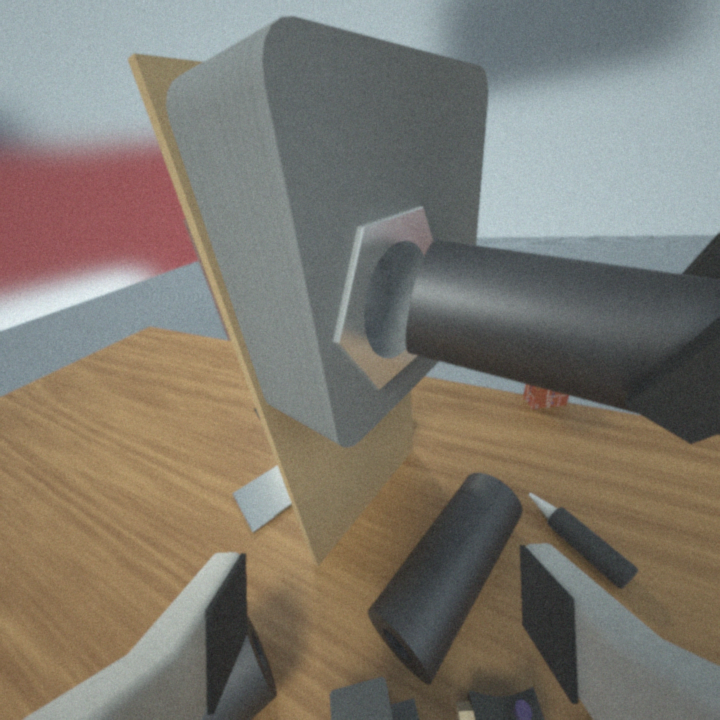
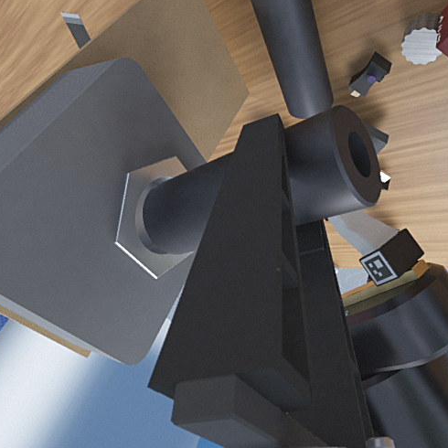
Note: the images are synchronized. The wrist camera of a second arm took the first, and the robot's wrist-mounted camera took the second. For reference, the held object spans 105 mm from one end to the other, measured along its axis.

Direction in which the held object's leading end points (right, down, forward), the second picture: [-0.78, 0.27, 0.57]

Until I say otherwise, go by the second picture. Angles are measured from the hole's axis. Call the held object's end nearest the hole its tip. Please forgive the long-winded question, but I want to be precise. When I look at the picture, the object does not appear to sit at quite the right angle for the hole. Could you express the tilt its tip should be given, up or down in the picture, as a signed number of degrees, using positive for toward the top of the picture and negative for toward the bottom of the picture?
+15°

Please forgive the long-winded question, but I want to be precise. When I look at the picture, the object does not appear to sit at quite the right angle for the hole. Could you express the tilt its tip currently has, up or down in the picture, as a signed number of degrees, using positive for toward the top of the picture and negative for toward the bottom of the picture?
-15°
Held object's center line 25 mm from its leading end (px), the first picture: (500,314)
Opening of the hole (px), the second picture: (166,215)
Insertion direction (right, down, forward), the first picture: [-0.77, -0.26, 0.58]
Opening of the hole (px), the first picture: (400,302)
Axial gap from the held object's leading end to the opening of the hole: 8.5 mm

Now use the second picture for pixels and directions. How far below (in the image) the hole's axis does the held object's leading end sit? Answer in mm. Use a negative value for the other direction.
0.9

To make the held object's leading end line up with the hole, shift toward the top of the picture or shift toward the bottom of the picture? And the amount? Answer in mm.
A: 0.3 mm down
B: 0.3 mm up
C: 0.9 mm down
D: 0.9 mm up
D
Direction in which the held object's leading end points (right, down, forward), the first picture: [-0.91, -0.26, 0.32]
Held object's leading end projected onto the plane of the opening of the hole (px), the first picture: (402,295)
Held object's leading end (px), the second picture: (174,217)
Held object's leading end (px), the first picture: (423,299)

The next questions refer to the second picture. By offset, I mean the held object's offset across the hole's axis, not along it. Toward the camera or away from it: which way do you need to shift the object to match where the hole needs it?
Away

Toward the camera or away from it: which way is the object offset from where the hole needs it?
Toward
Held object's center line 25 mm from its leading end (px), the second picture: (207,206)
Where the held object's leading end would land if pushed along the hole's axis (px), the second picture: (163,216)

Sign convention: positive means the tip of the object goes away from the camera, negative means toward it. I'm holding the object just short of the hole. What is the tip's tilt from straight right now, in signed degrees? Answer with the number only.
7

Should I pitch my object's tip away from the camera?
No.
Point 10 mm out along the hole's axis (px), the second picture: (180,216)
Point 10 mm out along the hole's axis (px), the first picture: (425,307)
